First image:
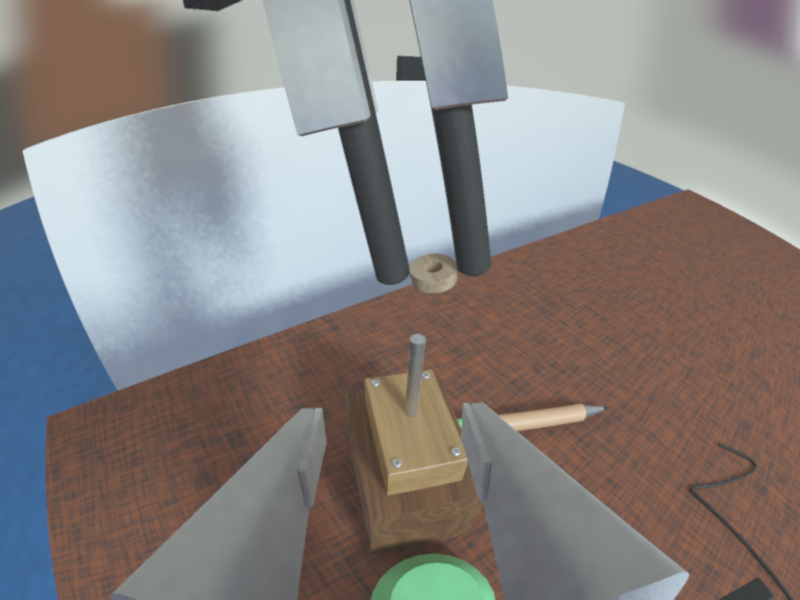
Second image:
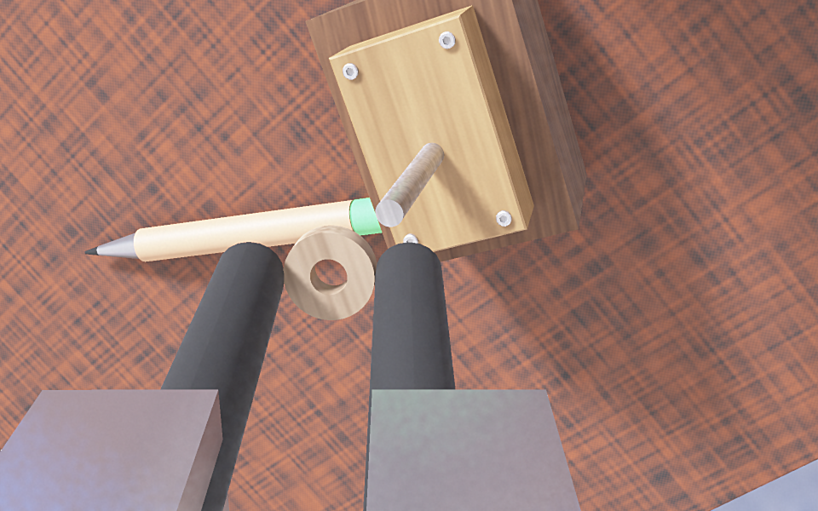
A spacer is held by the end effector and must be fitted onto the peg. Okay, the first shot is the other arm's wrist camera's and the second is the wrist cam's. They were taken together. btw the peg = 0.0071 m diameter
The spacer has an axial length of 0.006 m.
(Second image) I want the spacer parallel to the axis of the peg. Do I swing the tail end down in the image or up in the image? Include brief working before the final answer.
Leading end at (333, 268)
10 mm back along its center line: (325, 283)
If it were straight, that would be at (318, 287)
The difference has a component of 4.1 px up in the image
At about 4.47 px/mm, that's 4.1 / 4.47 = 0.9 mm
Its tail end leans asin(0.9 / 10) = 5° that way, so its leading end points down in the image
Final answer: Down
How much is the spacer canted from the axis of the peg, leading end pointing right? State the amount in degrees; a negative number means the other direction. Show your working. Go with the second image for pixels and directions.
Leading end at (333, 268)
10 mm back along its center line: (325, 283)
If it were straight, that would be at (318, 287)
The difference has a component of 7.0 px right
At about 4.7 px/mm, that's 7.0 / 4.7 = 1.5 mm
Its tail end leans asin(1.5 / 10) = 9° that way, so its leading end points left
Final answer: -9
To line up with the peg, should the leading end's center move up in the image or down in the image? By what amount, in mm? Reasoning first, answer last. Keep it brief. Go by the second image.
Leading end at (333, 268), peg at (389, 213)
Gap along the axis ≈ 31.7 mm
Pushed straight on, it lands at (371, 218)
Its miss has a component of 6.2 px down in the image
Scale that way ≈ 3.83 px/mm
Offset = 6.2 / 3.83 = 1.6 mm
Final answer: Up, 1.6 mm
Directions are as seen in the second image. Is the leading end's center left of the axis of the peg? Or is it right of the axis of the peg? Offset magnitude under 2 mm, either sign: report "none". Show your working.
Leading end at (333, 268), peg at (389, 213)
Gap along the axis ≈ 31.7 mm
Pushed straight on, it lands at (371, 218)
Its miss has a component of 17.6 px left
Scale that way ≈ 3.95 px/mm
Offset = 17.6 / 3.95 = 4.5 mm
Final answer: Left
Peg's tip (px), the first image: (417, 339)
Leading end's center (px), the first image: (434, 278)
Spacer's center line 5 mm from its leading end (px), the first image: (433, 269)
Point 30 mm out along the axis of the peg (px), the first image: (422, 283)
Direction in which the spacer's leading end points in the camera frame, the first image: [0.12, 0.76, 0.64]
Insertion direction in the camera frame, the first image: [-0.04, 0.82, 0.58]
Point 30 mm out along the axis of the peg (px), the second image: (355, 259)
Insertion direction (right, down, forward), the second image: [0.22, -0.37, 0.90]
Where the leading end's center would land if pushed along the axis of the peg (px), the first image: (427, 337)
